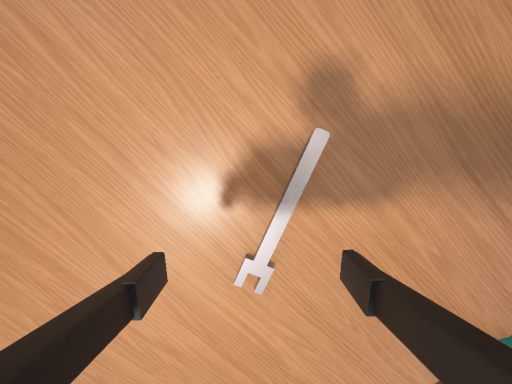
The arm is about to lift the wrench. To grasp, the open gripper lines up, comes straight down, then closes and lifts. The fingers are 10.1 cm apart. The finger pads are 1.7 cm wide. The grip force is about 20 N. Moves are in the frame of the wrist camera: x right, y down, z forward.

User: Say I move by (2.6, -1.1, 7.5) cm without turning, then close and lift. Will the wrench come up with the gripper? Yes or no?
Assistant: No
